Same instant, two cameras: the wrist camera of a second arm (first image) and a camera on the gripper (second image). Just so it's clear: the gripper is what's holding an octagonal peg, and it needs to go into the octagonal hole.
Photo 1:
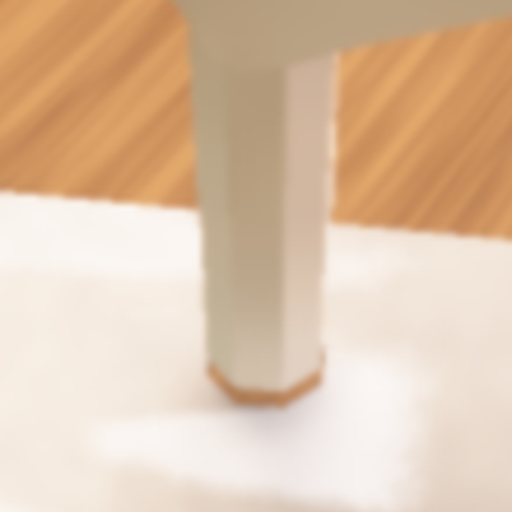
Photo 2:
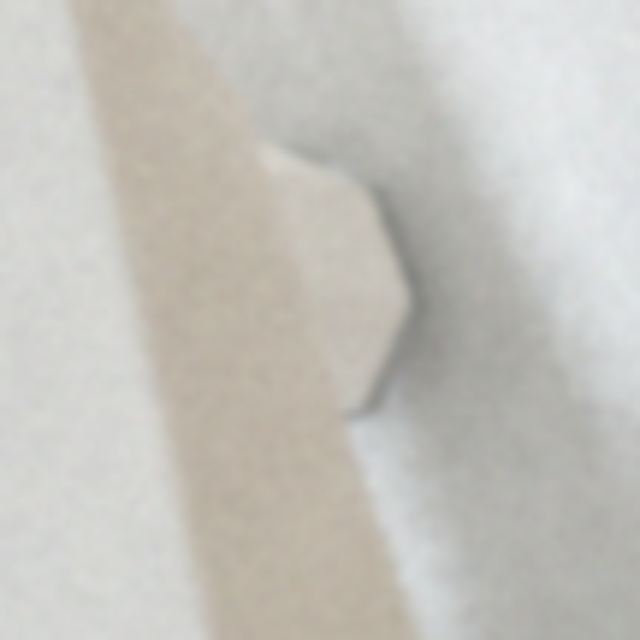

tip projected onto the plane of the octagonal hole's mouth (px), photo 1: (266, 360)
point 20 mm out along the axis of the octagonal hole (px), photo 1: (266, 241)
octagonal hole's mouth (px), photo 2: (274, 293)
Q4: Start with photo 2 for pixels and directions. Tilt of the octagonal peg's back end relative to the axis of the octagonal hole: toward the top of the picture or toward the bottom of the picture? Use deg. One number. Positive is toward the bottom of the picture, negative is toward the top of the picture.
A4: 0.0
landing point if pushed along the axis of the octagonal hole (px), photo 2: (273, 292)
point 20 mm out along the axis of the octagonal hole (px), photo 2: (154, 282)
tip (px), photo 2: (257, 290)
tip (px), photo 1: (266, 344)
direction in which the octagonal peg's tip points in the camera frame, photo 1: [0.01, 0.56, 0.83]
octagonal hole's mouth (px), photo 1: (266, 360)
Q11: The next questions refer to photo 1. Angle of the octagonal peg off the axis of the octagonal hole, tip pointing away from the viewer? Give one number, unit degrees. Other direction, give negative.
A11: 0.4
